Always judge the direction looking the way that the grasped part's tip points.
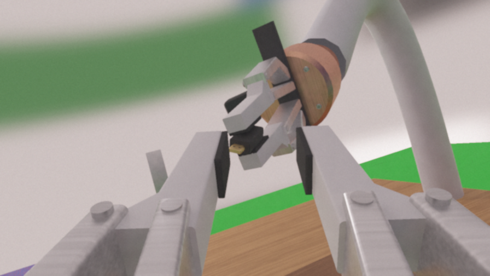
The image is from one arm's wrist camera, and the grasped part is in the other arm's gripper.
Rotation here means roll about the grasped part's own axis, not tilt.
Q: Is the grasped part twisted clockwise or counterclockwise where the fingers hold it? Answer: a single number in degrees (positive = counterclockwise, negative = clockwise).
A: 25

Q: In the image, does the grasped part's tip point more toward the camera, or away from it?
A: Toward

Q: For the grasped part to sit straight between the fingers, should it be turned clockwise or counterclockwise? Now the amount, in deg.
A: 25 degrees clockwise
